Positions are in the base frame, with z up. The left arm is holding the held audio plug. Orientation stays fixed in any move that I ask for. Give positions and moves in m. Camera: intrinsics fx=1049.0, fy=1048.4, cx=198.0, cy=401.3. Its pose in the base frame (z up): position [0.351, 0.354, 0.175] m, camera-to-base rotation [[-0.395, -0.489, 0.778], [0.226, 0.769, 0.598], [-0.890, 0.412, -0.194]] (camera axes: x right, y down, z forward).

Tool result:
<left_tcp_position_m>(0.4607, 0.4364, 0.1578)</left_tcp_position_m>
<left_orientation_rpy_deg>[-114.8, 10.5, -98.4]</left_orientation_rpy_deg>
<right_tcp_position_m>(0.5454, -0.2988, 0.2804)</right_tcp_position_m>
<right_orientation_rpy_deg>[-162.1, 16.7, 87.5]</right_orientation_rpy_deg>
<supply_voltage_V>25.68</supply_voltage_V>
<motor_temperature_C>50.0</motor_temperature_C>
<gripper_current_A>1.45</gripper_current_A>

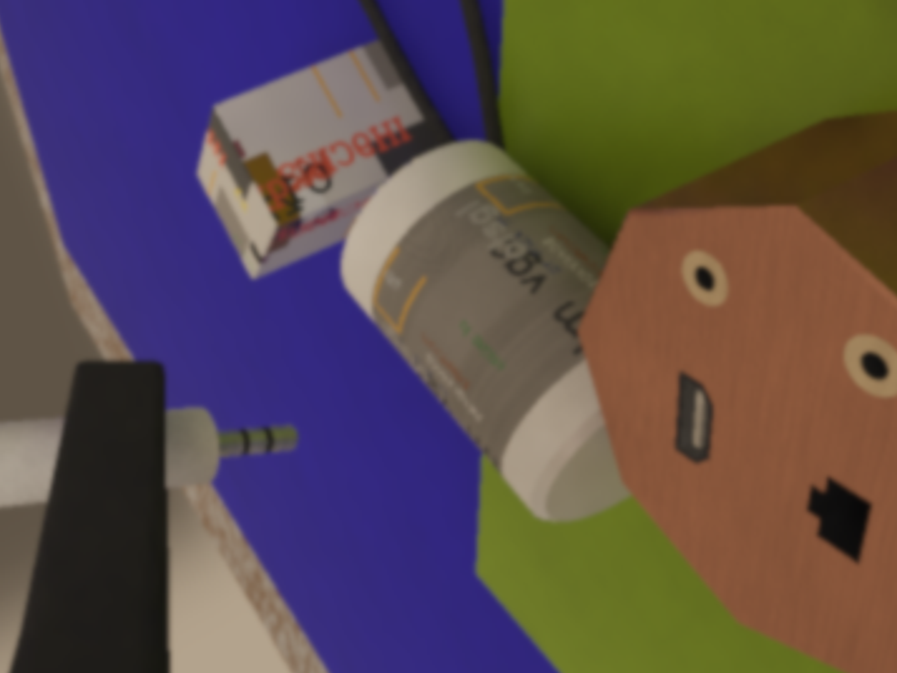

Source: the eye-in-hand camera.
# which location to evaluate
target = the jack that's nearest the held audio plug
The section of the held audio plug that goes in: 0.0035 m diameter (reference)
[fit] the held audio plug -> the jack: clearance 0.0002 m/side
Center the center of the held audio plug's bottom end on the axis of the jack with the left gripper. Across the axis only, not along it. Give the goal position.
(0.4526, 0.4357, 0.1578)
